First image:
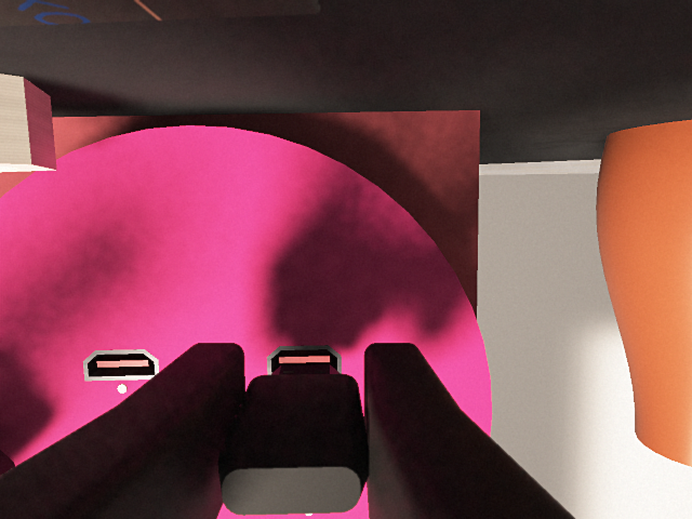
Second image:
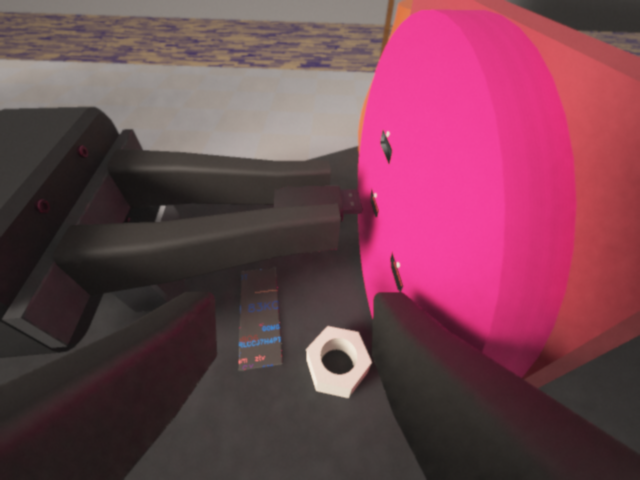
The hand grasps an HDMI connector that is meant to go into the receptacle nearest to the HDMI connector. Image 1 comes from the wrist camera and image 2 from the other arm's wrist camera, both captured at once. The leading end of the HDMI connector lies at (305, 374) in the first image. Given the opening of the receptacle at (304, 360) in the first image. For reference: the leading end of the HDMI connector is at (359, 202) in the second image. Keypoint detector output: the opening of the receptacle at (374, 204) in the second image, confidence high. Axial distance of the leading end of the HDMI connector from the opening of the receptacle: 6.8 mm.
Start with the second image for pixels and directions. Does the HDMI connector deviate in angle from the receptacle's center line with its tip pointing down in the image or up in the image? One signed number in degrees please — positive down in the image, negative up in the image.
1

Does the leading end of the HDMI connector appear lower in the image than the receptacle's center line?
No

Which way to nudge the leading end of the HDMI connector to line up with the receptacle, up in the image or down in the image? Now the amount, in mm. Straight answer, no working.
1.0 mm down

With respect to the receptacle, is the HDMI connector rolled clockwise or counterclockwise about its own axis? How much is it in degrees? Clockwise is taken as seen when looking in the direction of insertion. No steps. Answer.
1° clockwise

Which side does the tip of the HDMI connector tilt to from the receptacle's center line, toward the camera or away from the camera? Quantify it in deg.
1° toward

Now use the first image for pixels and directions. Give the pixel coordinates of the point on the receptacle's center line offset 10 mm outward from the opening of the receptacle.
(300, 377)

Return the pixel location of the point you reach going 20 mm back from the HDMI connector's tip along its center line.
(300, 418)

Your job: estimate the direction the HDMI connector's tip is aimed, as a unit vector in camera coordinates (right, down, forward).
[-0.04, -0.13, 0.99]

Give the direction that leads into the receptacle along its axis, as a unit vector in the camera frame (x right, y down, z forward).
[-0.02, -0.12, 0.99]

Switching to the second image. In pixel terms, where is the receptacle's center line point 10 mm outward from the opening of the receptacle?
(353, 205)

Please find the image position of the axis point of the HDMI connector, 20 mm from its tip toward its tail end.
(317, 203)

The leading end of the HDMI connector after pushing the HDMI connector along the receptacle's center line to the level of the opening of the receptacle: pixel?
(374, 202)

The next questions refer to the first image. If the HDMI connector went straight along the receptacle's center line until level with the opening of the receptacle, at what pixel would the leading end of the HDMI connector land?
(307, 363)
